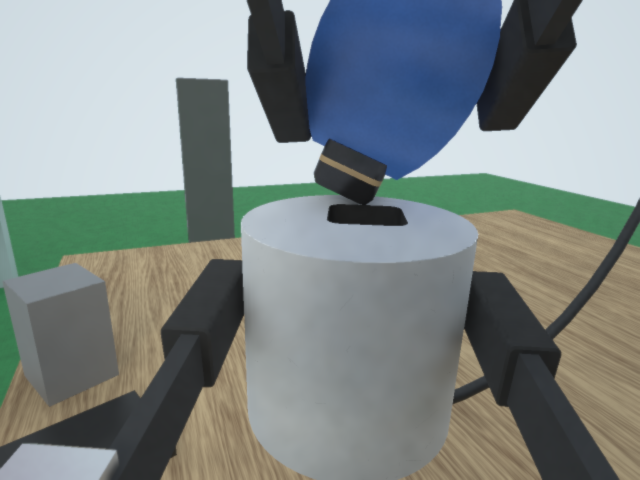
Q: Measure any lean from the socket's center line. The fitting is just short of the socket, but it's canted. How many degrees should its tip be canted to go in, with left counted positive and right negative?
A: -21°
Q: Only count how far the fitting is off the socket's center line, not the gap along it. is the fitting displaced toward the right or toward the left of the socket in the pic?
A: toward the left
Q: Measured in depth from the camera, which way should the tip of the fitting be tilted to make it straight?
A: Toward the camera
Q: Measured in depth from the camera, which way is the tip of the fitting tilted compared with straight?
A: Away from the camera
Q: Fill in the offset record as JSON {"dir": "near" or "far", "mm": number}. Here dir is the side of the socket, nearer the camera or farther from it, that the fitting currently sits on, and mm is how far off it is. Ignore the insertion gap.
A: {"dir": "far", "mm": 16.6}
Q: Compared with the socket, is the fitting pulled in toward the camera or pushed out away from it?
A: Pushed out
